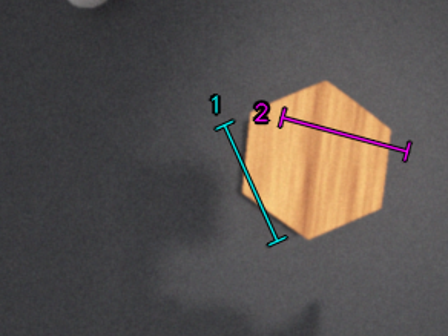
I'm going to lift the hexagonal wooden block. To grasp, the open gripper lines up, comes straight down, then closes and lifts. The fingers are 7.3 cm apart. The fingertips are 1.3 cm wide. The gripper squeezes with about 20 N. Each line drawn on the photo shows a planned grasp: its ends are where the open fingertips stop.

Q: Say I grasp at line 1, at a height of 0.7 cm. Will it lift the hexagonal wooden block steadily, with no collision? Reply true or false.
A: false
